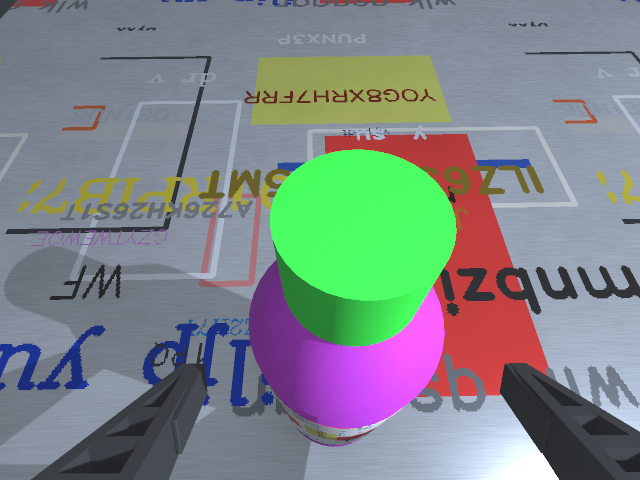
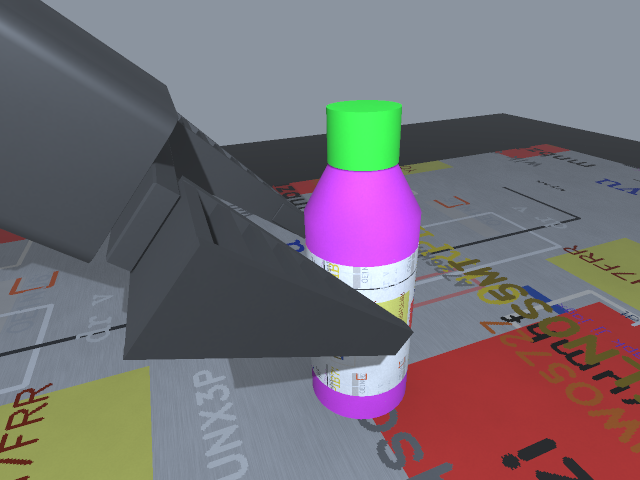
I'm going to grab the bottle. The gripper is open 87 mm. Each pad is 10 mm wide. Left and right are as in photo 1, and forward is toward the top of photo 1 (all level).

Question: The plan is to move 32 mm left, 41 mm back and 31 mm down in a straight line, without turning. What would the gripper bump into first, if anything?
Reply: Nothing
